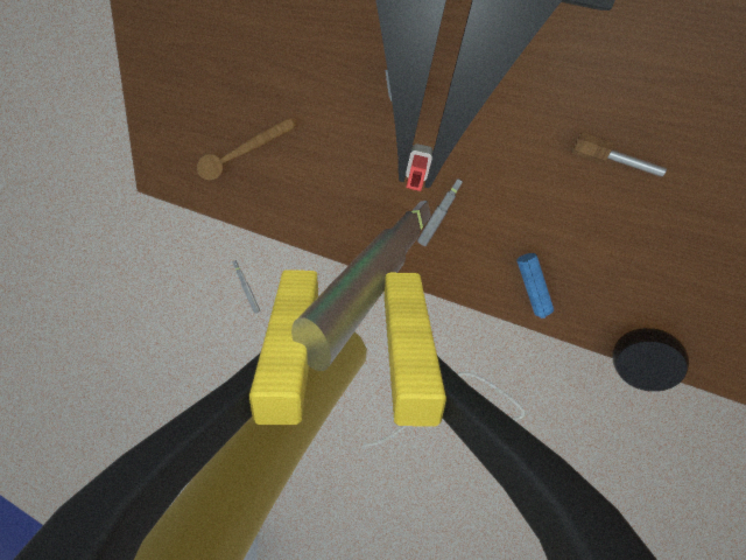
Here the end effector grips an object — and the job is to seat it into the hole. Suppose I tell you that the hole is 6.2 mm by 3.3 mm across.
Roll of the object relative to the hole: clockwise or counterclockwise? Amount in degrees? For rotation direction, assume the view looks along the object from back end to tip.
27 deg counterclockwise
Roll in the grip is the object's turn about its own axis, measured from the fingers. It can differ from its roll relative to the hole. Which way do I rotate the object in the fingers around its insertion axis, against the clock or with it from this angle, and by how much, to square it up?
With the clock, 18°
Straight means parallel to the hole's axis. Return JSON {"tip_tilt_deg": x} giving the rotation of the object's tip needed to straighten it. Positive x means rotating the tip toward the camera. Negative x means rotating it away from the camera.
{"tip_tilt_deg": 2}
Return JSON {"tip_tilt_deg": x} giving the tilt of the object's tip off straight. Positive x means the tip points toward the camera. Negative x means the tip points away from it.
{"tip_tilt_deg": -2}
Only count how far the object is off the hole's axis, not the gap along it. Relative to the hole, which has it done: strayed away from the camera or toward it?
toward
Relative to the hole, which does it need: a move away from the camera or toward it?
away
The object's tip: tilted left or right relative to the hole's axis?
right
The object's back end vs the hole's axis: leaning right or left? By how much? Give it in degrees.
13 deg left
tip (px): (425, 209)
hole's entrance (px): (416, 179)
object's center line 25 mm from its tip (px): (400, 238)
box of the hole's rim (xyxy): [409, 170, 422, 187]
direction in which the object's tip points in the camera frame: [0.37, -0.44, 0.82]
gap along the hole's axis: 30.0 mm
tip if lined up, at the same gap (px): (409, 210)
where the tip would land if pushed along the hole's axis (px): (429, 177)
